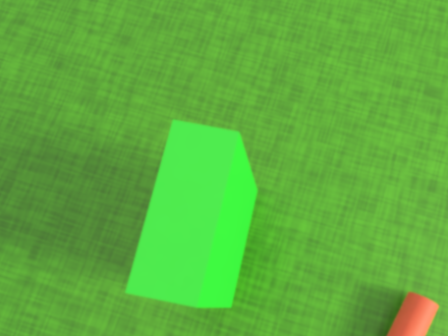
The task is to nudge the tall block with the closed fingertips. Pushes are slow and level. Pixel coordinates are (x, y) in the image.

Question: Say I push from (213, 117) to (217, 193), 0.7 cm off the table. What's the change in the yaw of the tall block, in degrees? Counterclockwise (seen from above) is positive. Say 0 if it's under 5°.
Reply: 0
